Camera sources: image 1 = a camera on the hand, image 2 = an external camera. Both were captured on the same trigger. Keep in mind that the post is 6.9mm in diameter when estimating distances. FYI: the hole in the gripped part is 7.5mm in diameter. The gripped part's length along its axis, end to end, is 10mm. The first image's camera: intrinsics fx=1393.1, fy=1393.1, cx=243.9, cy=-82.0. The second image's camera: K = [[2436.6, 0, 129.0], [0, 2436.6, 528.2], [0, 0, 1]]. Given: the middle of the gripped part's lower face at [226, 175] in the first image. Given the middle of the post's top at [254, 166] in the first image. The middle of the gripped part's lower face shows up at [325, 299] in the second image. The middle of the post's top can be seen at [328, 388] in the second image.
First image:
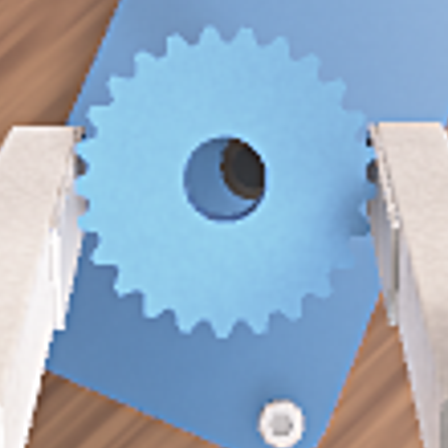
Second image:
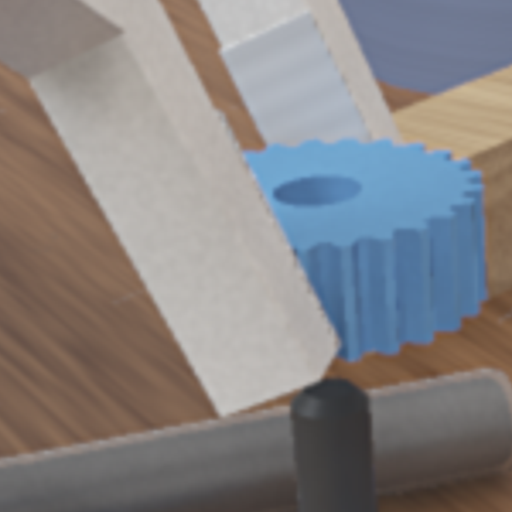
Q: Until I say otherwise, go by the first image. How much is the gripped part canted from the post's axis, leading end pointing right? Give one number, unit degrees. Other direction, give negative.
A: 1
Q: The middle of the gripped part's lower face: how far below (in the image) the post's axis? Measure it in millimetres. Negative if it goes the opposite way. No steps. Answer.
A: 1
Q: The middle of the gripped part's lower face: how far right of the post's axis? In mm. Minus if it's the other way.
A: -3
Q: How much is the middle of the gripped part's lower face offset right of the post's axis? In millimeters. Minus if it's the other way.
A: -3
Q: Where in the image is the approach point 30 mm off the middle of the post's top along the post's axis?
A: [262, 178]
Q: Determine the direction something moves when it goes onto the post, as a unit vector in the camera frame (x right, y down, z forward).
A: [-0.01, 0.14, 0.99]
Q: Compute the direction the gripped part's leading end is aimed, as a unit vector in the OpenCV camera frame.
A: [0.00, 0.15, 0.99]
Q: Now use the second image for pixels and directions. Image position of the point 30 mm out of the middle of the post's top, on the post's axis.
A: [303, 46]
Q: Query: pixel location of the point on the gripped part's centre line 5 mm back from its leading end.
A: [321, 244]
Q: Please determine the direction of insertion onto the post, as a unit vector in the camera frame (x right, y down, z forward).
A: [0.11, 0.88, 0.46]
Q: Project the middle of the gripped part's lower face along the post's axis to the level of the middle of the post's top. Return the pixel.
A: [330, 374]
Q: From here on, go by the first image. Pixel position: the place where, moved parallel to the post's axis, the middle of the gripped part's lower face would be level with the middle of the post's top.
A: [226, 172]
